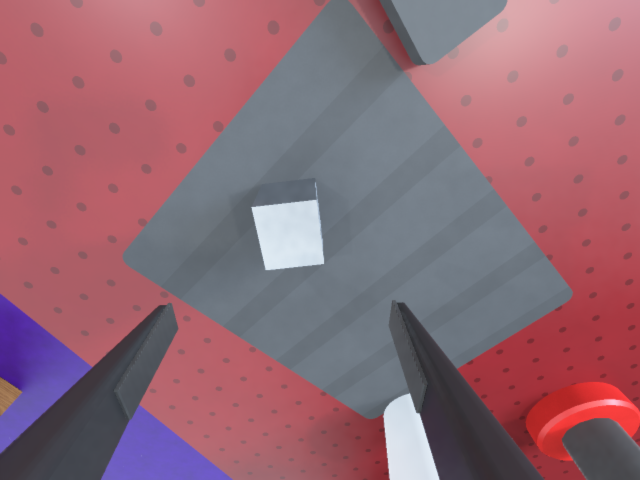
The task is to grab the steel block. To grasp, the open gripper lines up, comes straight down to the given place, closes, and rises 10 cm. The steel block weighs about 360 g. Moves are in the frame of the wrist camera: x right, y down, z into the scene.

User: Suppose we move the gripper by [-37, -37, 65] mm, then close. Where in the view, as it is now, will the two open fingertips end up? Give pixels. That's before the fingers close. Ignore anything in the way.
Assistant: [162, 224] and [301, 223]

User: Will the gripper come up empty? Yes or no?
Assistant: Yes

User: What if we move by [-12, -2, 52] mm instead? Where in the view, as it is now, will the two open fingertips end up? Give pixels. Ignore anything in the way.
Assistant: [198, 288] and [346, 286]

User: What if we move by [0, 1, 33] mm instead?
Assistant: [208, 300] and [374, 298]
